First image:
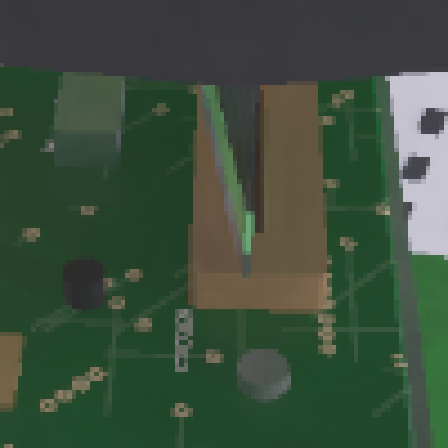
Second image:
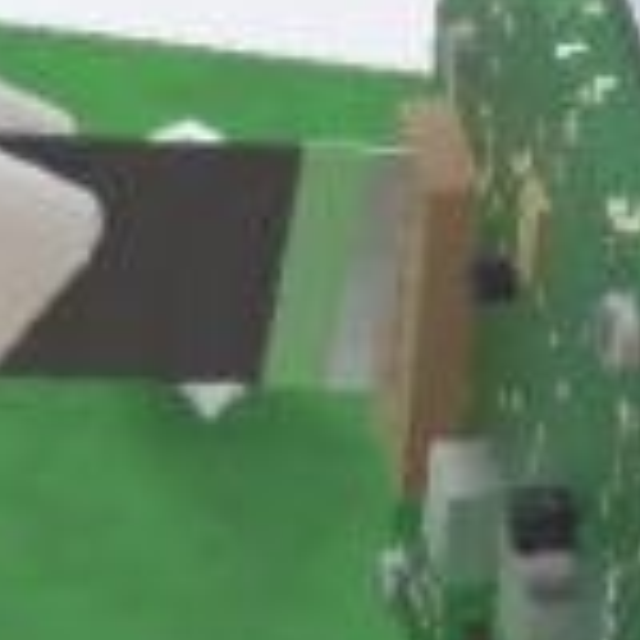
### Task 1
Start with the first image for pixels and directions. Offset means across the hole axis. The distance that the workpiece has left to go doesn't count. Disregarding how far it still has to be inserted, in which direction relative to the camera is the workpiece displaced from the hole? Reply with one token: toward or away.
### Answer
toward
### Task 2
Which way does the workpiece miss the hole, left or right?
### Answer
left
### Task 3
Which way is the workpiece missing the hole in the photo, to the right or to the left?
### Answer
It's missing it to the left.
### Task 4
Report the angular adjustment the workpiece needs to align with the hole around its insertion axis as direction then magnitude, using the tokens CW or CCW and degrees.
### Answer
CW 11
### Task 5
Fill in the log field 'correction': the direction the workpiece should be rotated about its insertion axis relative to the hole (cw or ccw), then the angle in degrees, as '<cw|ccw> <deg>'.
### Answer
cw 11
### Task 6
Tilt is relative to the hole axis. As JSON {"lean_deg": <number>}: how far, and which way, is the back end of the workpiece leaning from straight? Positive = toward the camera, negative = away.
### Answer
{"lean_deg": 9}
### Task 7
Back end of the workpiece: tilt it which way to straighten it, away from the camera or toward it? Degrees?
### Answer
Away from the camera, 9°
